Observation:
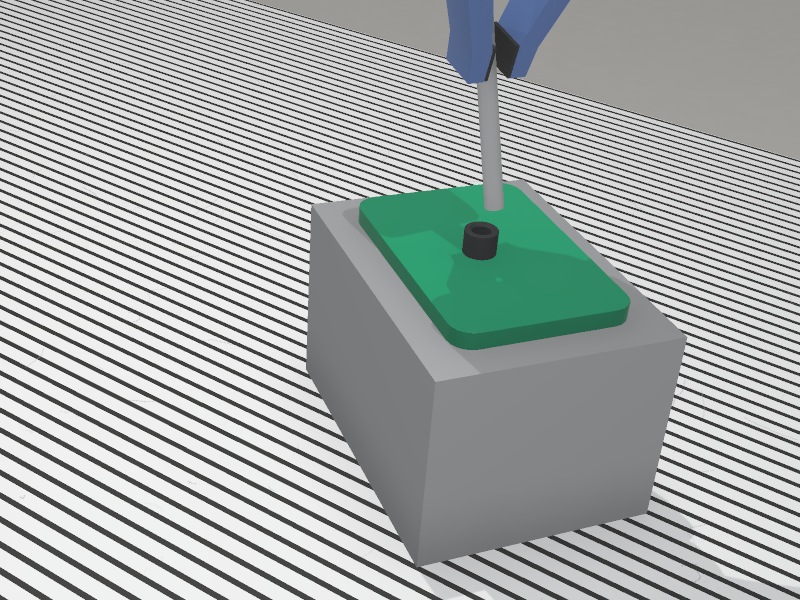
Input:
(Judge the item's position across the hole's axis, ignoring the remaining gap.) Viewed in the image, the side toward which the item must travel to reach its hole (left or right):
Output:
Left

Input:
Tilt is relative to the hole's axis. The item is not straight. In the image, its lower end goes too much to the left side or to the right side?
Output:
right

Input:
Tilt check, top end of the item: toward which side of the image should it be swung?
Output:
Right

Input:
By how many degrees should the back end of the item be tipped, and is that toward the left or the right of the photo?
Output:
10°, toward the right.

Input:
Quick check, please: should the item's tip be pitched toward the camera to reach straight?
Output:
No
